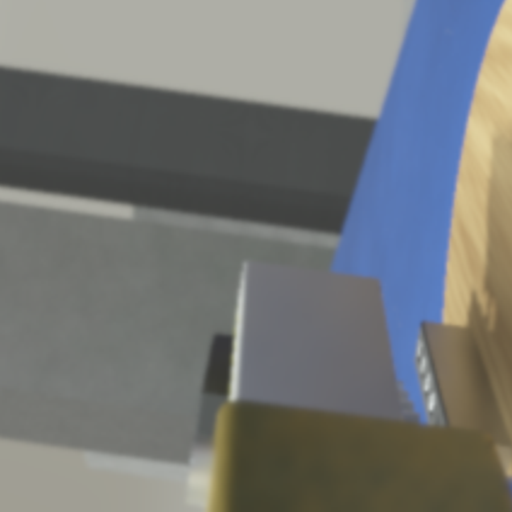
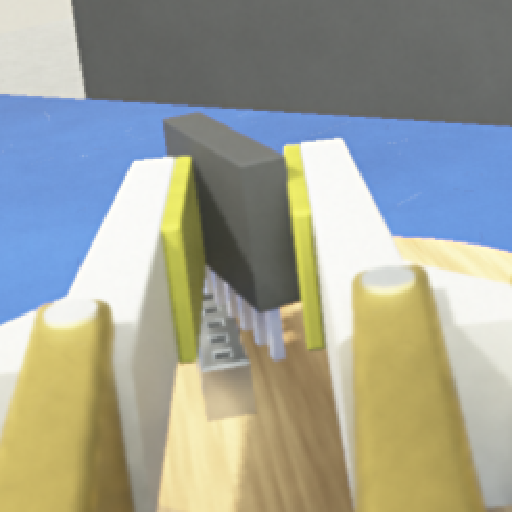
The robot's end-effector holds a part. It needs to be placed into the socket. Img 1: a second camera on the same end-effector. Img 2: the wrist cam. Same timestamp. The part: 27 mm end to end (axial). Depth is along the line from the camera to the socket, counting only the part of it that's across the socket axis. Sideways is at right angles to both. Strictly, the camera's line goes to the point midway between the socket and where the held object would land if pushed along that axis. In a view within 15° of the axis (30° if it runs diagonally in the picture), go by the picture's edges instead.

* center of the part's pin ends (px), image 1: (415, 414)
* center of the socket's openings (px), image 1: (429, 396)
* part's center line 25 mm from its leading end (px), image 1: (219, 386)
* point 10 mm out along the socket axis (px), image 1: (357, 385)
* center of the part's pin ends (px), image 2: (241, 321)
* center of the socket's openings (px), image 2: (212, 316)
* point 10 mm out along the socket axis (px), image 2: (204, 253)
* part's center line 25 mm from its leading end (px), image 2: (219, 148)
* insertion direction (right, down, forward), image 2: [0.12, 0.98, 0.15]
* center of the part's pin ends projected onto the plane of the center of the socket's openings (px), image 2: (244, 345)
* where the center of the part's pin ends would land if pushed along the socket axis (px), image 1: (444, 418)
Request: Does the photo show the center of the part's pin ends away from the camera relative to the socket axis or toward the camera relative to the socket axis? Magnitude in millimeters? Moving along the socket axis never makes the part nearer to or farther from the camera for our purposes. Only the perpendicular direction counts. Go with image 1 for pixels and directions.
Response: toward, 12 mm
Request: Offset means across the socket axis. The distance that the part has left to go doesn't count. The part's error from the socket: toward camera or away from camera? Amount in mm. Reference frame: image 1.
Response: Toward camera, 12 mm.
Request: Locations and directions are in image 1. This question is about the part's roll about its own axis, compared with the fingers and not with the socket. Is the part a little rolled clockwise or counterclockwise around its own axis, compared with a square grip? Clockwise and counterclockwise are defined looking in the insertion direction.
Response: counterclockwise
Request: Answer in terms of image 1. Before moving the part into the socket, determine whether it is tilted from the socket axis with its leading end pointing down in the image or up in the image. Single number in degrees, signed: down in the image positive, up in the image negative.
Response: 0
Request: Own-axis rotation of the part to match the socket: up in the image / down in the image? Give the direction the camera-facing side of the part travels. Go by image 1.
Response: down
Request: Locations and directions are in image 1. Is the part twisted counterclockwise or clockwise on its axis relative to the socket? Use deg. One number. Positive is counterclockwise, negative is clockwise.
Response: 14
